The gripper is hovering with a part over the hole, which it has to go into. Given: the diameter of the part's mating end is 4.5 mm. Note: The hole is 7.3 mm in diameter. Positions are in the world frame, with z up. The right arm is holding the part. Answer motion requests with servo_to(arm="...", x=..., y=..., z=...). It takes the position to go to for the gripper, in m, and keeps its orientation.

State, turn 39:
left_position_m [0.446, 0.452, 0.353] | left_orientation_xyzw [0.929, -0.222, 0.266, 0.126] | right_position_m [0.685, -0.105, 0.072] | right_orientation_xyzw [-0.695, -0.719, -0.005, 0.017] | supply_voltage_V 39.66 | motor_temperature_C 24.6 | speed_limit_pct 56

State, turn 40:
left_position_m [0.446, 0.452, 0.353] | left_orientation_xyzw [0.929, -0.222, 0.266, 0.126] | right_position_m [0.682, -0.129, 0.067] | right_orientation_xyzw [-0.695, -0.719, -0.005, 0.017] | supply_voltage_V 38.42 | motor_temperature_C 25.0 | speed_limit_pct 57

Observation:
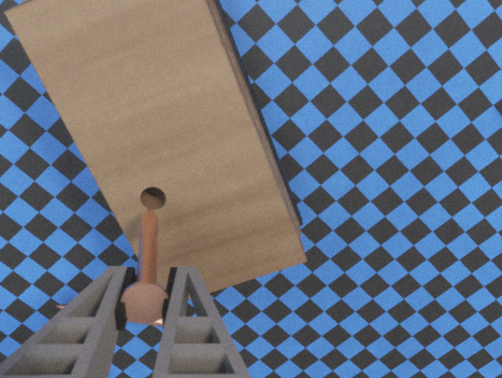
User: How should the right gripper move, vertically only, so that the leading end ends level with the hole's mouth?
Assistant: servo_to(arm="right", x=0.682, y=-0.129, z=0.060)
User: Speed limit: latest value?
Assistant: 57%
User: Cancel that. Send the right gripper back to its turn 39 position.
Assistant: servo_to(arm="right", x=0.685, y=-0.105, z=0.072)
